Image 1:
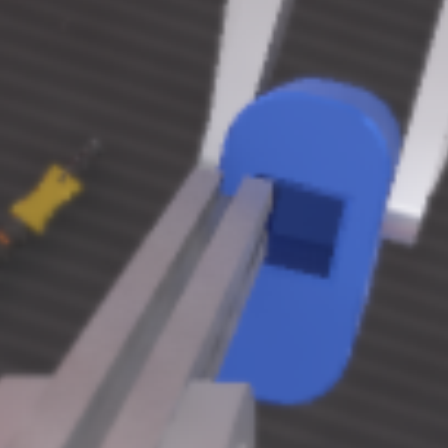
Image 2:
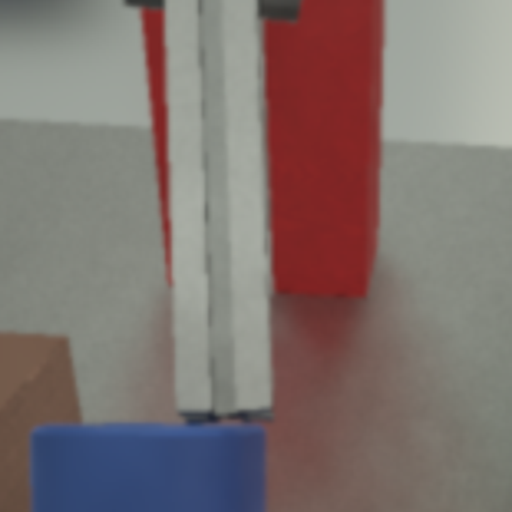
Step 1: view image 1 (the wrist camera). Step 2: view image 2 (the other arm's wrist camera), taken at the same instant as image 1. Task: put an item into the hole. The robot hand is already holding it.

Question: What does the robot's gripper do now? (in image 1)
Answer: Swing the item's tail end 9° up in the image, pivoting on its tip. Roll it 4° clockwise, as seen from its tail end. Shift the item 8.0 mm right and 2.6 mm down in the image. Then slide it straight in.
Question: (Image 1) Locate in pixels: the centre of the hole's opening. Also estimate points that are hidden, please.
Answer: (295, 231)
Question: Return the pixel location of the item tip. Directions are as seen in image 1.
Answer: (230, 212)
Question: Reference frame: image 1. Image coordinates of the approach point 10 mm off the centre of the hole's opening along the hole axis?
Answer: (283, 247)
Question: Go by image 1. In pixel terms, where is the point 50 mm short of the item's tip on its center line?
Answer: (136, 392)
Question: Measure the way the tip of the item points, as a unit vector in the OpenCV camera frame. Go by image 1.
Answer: [0.02, -0.37, 0.93]
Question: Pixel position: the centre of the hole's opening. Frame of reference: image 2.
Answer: (154, 425)
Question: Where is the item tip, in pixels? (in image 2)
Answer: (227, 416)
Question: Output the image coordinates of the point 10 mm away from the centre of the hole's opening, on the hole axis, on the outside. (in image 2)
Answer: (153, 336)
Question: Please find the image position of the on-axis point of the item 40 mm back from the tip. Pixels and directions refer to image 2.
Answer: (216, 77)
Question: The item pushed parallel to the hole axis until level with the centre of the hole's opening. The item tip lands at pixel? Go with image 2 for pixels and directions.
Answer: (227, 426)
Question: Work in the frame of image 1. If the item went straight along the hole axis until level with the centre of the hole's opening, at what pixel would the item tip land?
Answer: (231, 210)
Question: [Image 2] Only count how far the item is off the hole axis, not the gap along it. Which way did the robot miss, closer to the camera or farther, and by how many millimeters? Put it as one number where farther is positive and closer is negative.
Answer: -2.2 mm
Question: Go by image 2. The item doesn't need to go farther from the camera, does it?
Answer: Yes, it does.
